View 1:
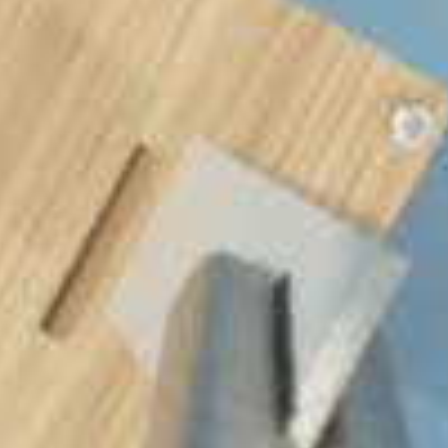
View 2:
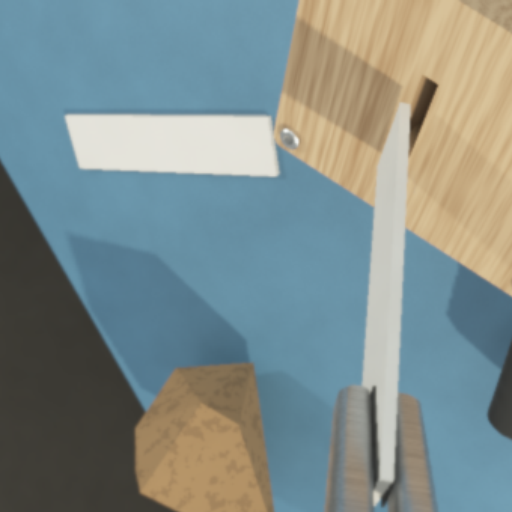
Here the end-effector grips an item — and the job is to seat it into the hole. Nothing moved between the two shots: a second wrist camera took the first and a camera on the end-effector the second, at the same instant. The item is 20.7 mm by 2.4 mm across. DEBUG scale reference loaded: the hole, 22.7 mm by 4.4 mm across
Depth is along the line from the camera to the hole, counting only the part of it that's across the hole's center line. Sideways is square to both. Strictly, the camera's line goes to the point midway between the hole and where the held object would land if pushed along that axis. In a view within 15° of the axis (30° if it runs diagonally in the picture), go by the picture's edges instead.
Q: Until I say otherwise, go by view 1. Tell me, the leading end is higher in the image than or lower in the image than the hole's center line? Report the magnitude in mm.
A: Higher, 5.0 mm
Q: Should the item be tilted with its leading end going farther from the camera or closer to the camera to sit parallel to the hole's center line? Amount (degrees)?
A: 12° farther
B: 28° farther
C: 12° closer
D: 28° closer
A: D
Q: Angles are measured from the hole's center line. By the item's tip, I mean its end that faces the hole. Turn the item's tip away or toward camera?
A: toward
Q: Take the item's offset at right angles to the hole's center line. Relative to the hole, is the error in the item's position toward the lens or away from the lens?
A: Away from the lens
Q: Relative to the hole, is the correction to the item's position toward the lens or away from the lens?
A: Toward the lens
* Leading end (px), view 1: [158, 224]
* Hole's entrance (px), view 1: [102, 242]
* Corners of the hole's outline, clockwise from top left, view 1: [136, 141], [167, 156], [67, 342], [36, 329]
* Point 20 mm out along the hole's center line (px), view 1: [200, 310]
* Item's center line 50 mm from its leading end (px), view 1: [229, 293]
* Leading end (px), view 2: [393, 136]
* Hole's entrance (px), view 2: [415, 118]
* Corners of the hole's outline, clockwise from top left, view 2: [422, 74], [438, 84], [409, 158], [394, 148]
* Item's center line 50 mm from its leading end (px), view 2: [383, 308]
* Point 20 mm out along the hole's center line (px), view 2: [373, 163]
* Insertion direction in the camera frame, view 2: [0.50, -0.69, 0.51]
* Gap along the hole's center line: 4.0 mm
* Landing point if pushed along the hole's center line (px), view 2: [401, 127]
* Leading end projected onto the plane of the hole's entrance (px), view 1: [139, 212]
